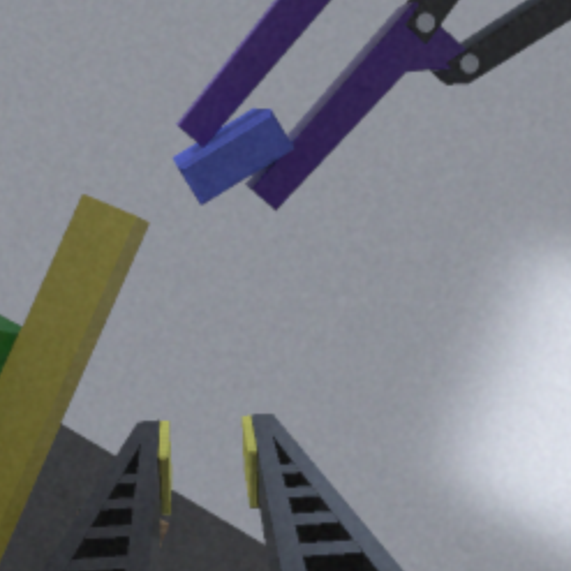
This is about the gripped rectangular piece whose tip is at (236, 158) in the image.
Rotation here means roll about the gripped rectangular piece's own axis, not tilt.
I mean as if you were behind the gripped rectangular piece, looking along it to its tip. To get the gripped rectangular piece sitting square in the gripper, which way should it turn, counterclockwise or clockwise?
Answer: clockwise
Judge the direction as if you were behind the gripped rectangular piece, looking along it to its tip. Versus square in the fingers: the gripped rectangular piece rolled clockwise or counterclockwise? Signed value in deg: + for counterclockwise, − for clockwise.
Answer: 18
